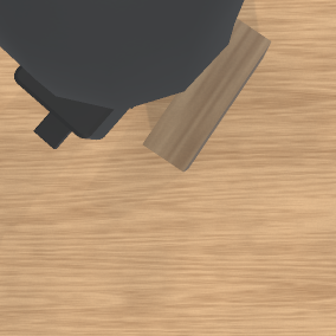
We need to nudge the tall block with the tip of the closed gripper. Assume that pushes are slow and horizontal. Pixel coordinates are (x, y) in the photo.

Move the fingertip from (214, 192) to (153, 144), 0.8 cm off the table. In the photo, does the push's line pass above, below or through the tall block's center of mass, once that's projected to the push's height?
Below it

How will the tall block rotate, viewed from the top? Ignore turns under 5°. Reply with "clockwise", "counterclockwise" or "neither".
clockwise
